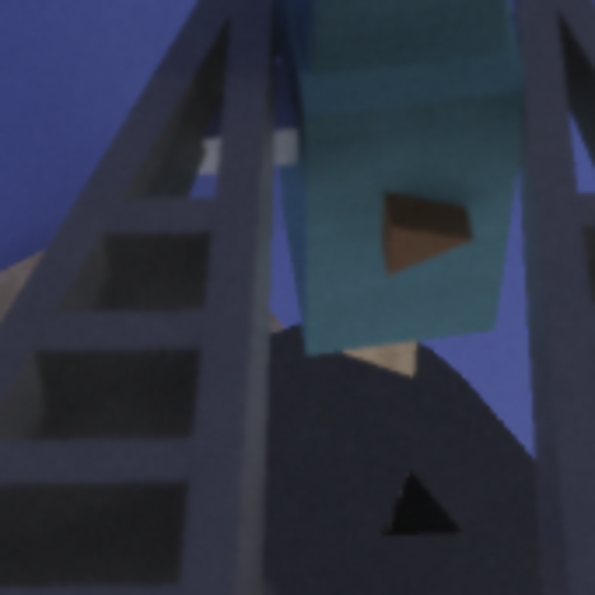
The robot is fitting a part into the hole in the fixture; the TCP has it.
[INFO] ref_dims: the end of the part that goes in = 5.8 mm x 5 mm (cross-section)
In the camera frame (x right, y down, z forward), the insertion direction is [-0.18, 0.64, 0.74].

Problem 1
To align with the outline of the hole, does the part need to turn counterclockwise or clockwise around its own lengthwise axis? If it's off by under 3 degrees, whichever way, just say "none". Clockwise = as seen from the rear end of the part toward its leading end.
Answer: counterclockwise
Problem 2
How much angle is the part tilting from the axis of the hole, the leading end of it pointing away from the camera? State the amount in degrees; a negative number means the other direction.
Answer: 8
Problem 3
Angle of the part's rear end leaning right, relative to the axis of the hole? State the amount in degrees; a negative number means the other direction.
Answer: -6
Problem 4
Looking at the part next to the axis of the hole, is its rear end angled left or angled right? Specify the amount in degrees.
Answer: left, 6 degrees
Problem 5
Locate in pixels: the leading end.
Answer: (381, 344)
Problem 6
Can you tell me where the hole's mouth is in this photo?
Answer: (418, 512)
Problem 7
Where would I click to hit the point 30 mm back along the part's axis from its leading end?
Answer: (395, 91)
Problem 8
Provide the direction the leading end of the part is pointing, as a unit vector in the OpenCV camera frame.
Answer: [-0.04, 0.57, 0.82]
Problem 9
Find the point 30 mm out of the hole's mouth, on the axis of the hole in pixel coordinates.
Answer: (500, 282)
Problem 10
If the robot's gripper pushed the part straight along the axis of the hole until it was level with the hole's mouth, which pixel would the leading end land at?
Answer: (334, 503)
